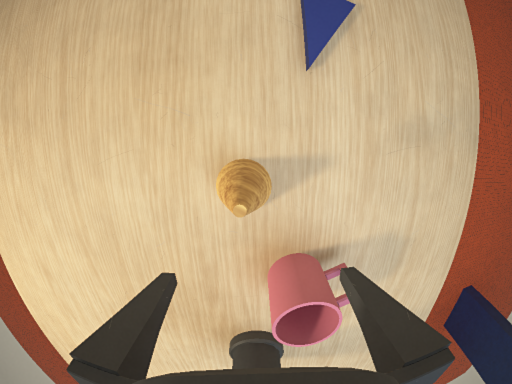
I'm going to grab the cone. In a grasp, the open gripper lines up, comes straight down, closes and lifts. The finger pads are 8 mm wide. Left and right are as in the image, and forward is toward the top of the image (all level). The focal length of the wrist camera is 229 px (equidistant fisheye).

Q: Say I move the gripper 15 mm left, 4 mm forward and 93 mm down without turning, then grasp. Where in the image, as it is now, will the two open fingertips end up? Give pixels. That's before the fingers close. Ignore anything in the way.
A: (191, 207) and (287, 205)

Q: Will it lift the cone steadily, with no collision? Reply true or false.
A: true

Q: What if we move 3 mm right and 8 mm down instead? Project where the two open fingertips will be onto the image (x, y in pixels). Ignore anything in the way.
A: (184, 269) and (340, 264)

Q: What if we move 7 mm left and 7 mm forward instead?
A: (160, 266) and (328, 263)

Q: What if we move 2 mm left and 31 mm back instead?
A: (182, 317) and (326, 314)

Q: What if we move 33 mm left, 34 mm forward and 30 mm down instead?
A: (133, 197) and (273, 193)
